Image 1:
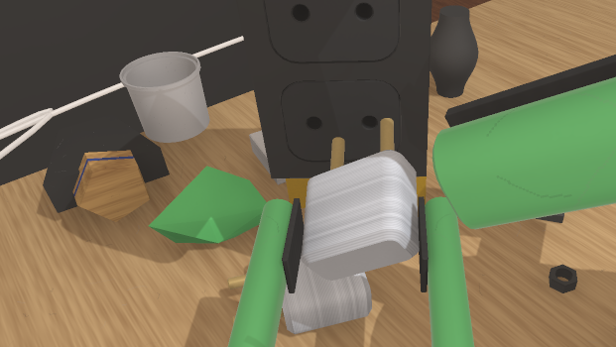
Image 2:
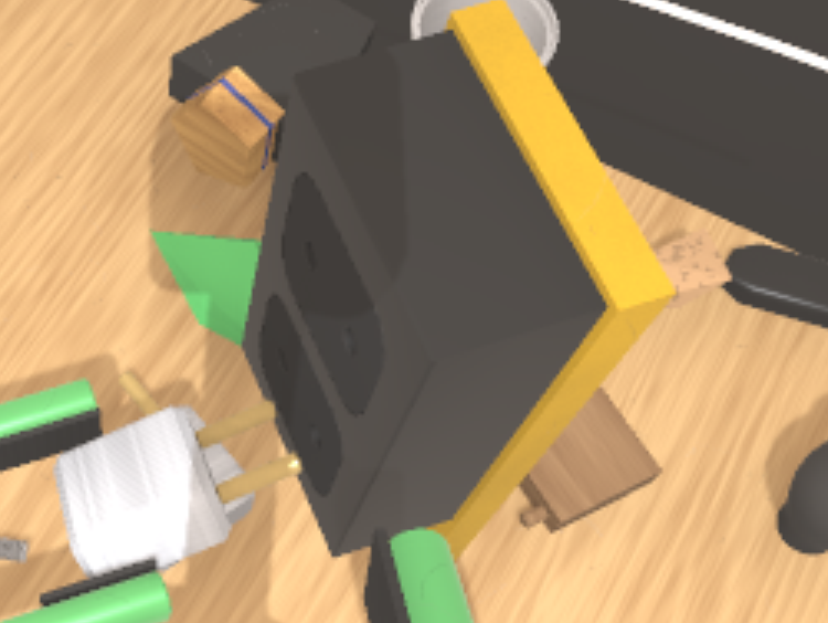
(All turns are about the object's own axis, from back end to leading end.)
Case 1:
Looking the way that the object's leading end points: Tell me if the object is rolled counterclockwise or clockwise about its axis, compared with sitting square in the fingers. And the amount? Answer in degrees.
counterclockwise, 28.2 degrees
